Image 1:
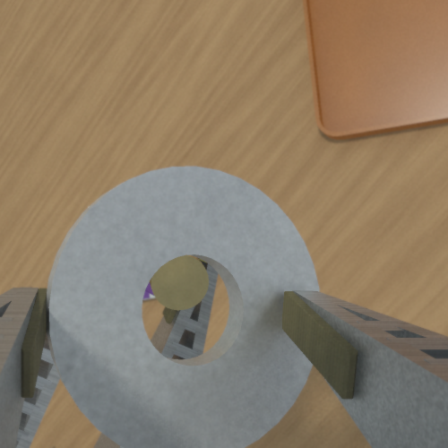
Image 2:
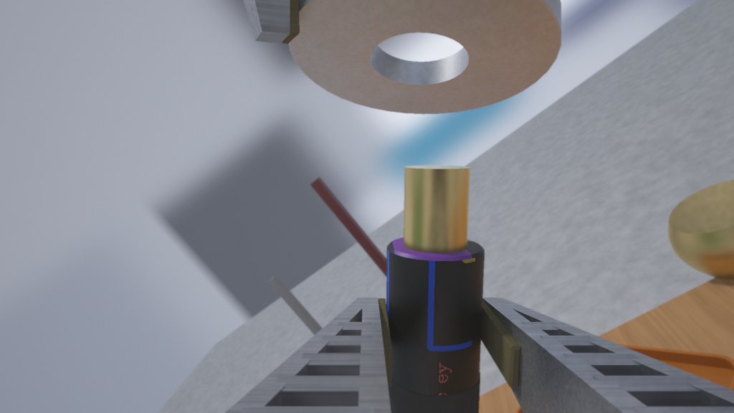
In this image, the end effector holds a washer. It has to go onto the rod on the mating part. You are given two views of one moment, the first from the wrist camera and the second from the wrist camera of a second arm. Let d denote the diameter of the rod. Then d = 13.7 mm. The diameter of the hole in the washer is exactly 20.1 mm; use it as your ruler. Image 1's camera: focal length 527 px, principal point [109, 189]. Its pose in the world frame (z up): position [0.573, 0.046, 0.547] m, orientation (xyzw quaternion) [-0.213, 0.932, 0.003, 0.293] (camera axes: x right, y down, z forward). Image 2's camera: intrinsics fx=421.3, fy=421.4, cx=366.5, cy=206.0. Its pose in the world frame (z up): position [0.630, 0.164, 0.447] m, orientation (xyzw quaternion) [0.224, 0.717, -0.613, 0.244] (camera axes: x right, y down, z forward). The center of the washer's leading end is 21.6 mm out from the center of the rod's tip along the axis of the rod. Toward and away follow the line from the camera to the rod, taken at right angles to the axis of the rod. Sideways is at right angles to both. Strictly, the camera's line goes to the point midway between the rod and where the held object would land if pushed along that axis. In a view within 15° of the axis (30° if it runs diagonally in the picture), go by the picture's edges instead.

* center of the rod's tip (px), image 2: [436, 167]
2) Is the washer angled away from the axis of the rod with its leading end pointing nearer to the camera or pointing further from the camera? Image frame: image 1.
further
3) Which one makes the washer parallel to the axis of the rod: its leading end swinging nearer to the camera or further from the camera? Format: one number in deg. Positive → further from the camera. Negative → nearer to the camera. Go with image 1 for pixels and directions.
-9
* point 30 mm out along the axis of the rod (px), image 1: [207, 337]
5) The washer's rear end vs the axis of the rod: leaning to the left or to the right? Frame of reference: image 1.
right
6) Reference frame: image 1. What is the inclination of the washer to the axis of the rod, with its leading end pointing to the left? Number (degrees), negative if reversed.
18
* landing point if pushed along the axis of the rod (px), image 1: [166, 272]
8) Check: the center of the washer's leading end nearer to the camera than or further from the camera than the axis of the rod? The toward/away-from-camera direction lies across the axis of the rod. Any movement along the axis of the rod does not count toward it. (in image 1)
nearer
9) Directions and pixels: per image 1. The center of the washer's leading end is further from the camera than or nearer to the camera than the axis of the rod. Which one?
nearer
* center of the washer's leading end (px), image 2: [419, 61]
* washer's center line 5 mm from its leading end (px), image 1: [192, 309]
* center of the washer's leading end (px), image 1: [182, 306]
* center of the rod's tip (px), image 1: [180, 282]
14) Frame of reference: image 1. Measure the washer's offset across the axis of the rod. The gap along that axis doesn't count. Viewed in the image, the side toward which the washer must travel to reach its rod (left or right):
Right
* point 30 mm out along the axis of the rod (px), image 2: [440, 17]
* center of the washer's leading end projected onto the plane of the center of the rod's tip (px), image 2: [417, 166]
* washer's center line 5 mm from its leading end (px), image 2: [420, 39]
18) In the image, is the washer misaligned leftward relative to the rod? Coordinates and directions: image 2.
Yes
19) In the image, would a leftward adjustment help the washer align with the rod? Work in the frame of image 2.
No
